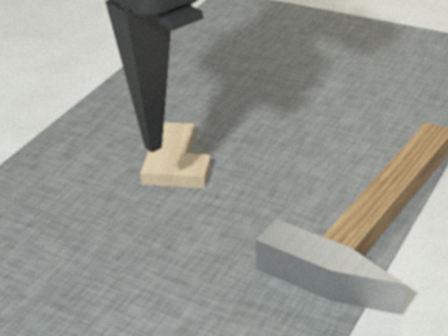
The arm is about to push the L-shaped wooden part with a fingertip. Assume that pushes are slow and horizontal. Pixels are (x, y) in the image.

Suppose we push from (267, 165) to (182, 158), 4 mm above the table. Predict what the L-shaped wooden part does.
It slides along with almost no turn.
